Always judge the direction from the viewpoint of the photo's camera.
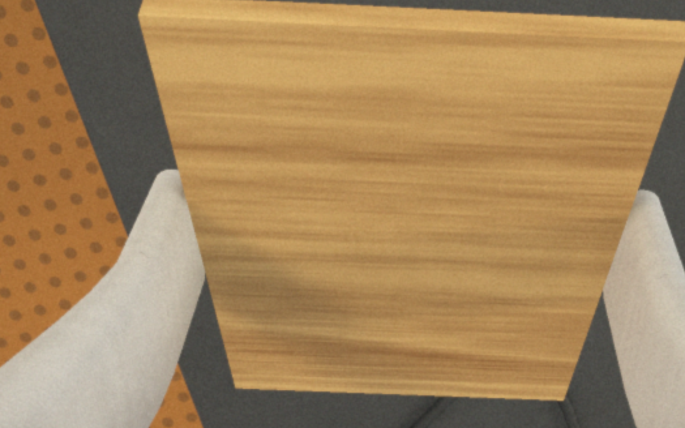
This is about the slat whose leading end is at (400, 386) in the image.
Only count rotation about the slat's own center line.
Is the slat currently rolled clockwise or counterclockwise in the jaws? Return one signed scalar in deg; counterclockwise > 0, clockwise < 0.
0
